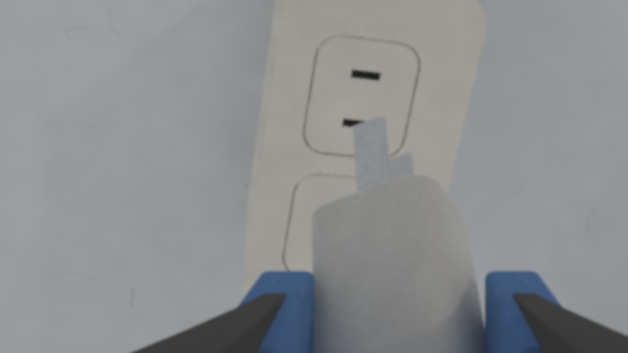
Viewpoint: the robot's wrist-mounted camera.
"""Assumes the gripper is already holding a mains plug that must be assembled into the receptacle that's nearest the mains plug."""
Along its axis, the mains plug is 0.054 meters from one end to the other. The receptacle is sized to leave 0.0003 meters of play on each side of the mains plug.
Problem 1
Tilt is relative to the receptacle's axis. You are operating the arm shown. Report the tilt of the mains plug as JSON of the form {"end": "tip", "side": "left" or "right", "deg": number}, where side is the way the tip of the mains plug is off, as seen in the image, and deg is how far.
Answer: {"end": "tip", "side": "right", "deg": 7}

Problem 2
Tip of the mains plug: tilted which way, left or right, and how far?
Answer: 7° to the right

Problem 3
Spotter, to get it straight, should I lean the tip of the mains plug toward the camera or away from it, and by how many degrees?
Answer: Away from the camera, 20°

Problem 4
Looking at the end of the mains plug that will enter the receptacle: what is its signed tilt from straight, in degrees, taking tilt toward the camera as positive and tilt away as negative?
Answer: 20°

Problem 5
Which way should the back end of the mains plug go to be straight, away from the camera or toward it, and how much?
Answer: Toward the camera, 20 degrees.

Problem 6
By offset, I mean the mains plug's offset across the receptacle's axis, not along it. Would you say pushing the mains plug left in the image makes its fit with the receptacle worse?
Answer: No

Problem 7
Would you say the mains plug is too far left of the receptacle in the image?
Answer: No

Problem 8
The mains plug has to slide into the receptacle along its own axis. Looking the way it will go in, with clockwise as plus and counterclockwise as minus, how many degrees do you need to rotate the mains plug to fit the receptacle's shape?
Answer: +38°

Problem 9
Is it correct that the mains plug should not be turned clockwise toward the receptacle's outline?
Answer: No

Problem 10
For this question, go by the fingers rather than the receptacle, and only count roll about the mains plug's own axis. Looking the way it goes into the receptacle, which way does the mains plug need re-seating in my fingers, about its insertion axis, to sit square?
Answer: Clockwise

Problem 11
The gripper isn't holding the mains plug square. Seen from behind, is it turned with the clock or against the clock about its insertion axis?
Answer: It's turned against the clock.

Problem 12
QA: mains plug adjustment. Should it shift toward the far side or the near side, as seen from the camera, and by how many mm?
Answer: Far side, 5 mm
